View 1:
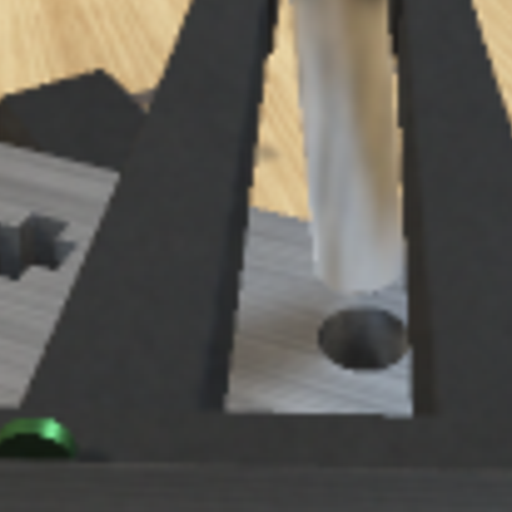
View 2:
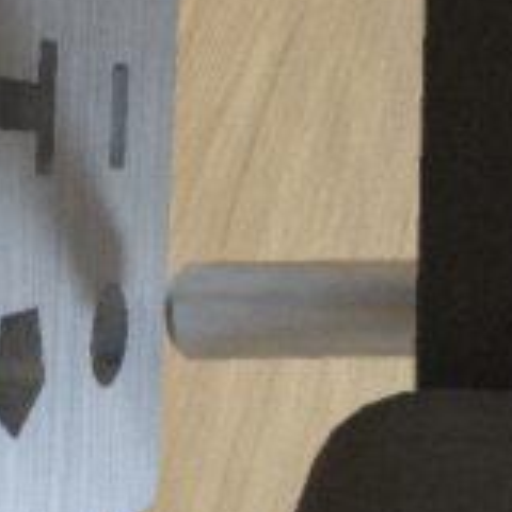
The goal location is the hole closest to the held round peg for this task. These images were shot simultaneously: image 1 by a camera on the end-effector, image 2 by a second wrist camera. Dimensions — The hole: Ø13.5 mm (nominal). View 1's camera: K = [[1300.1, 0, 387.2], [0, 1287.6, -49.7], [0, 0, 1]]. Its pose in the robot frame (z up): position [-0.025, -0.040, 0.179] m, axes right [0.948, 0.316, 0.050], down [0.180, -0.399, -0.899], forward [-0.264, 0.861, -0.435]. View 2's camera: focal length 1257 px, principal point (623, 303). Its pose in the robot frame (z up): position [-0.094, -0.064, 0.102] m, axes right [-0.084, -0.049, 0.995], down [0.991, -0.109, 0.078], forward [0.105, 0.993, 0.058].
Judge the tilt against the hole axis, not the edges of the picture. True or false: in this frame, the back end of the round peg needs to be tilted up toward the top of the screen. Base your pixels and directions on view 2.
False

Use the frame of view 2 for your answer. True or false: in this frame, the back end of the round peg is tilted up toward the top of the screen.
True

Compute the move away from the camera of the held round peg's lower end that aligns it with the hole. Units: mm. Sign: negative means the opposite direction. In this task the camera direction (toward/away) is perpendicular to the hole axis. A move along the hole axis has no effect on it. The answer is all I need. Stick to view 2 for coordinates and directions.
-6

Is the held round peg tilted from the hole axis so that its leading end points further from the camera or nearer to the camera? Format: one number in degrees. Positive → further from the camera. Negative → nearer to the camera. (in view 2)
+3
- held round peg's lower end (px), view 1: (360, 271)
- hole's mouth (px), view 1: (364, 338)
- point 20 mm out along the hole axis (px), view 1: (370, 227)
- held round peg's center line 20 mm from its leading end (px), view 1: (352, 160)
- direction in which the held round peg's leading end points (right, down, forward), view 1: [0.05, 0.90, 0.43]
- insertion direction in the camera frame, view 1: [-0.05, 0.90, 0.43]
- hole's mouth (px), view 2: (109, 335)
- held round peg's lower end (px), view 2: (177, 311)
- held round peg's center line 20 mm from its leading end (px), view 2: (328, 309)
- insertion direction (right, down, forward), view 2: [-1.00, -0.08, -0.06]
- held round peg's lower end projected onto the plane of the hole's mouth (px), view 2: (127, 307)
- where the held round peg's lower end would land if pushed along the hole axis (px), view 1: (359, 306)

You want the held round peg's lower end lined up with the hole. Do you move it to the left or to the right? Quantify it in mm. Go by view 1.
right, 1 mm

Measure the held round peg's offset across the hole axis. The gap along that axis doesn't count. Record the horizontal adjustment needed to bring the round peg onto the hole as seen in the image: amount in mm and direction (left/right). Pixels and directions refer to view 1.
1 mm right
